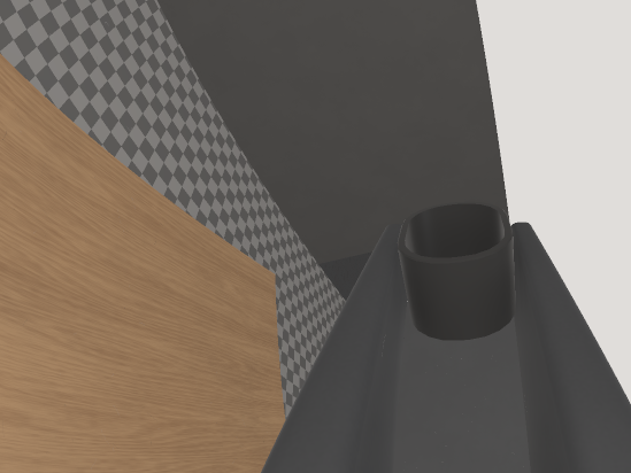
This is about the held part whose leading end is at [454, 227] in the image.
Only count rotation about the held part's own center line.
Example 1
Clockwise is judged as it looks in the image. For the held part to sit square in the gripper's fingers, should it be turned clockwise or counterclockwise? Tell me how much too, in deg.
clockwise, 0.7°
